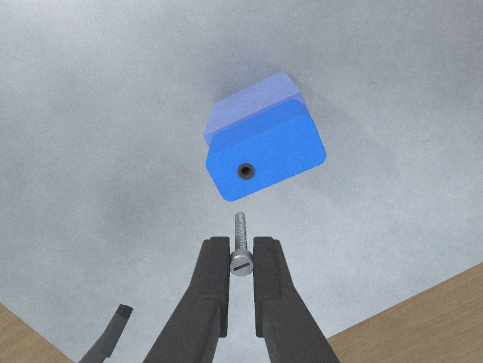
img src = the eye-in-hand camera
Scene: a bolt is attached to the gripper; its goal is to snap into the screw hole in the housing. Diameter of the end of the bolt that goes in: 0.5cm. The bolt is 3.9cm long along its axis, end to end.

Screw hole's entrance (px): [246, 171]
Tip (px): [239, 216]
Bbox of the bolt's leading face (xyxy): [234, 211, 245, 220]
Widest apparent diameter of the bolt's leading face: 10 px
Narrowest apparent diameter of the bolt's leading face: 9 px
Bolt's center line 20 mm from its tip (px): [240, 239]
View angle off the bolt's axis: 28°
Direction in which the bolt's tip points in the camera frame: [-0.02, -0.39, 0.92]
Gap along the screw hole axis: 53 mm
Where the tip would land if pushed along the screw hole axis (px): [240, 172]
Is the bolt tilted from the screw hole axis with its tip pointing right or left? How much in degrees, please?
1° left
